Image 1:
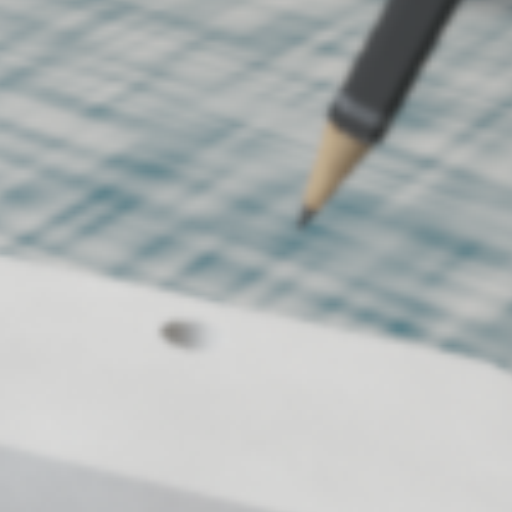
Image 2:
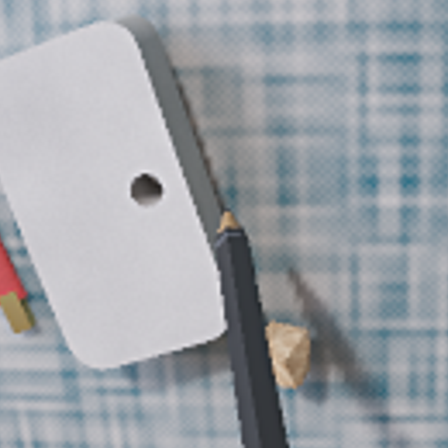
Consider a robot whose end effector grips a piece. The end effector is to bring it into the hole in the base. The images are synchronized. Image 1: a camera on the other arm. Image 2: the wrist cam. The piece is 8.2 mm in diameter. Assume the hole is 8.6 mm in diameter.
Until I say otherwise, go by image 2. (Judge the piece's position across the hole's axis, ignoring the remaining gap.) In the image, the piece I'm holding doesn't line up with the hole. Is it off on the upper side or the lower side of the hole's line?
lower
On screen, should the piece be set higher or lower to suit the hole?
higher
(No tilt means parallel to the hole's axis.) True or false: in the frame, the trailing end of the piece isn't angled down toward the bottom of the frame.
False
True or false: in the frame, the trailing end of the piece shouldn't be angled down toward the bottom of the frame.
True
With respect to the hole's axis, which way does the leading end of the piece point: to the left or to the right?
left
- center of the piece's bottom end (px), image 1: (298, 229)
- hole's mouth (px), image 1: (192, 335)
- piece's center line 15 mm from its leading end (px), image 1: (353, 129)
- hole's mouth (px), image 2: (146, 190)
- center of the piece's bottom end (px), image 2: (227, 209)
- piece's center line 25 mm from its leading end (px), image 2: (236, 265)
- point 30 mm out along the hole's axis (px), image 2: (114, 226)
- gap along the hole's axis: 8 mm
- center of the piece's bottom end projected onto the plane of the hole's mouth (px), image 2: (232, 199)
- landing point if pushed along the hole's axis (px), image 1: (288, 284)
